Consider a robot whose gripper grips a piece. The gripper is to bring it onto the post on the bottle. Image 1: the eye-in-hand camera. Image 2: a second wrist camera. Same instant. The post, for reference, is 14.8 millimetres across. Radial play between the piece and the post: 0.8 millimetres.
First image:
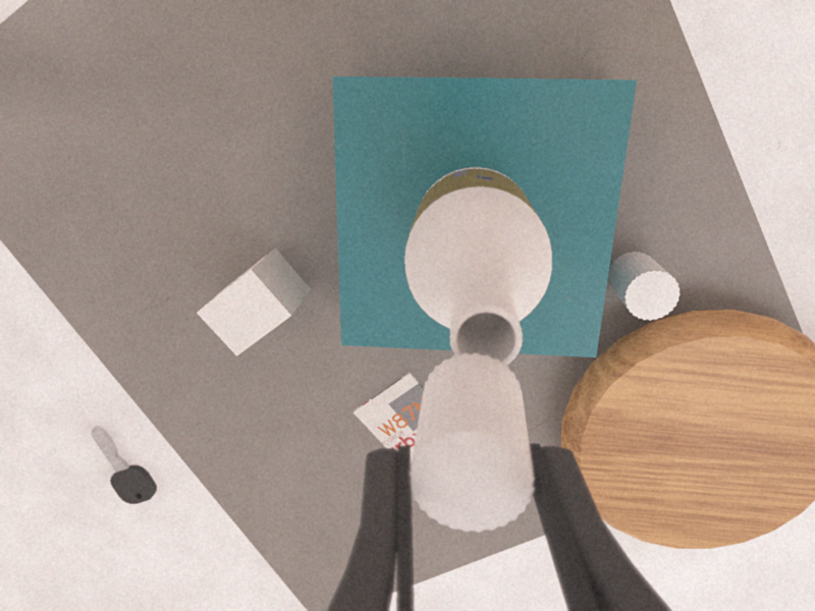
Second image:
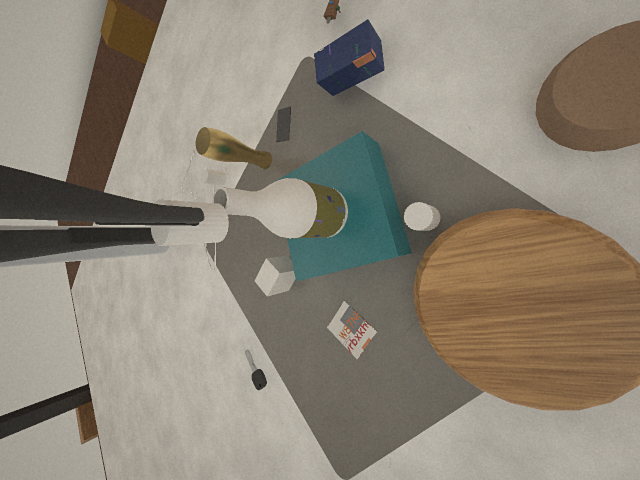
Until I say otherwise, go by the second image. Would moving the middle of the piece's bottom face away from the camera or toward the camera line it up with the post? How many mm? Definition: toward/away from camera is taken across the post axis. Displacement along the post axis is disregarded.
Away, 2.5 mm

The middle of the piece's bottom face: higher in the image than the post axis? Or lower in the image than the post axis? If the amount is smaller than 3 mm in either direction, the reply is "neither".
Lower

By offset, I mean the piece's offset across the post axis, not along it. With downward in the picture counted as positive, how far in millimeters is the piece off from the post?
+12.3 mm
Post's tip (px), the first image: (486, 339)
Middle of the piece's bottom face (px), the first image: (472, 396)
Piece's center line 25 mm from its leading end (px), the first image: (470, 474)
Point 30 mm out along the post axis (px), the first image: (494, 418)
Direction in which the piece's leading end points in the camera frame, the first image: [0.11, -0.37, 0.92]
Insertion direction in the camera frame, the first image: [0.08, -0.36, 0.93]
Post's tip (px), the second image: (220, 200)
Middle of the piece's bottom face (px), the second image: (217, 222)
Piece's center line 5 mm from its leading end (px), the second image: (208, 222)
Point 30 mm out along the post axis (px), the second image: (158, 193)
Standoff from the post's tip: 2.3 mm
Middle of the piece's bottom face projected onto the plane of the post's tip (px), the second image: (221, 223)
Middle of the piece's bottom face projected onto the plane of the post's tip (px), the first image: (471, 391)
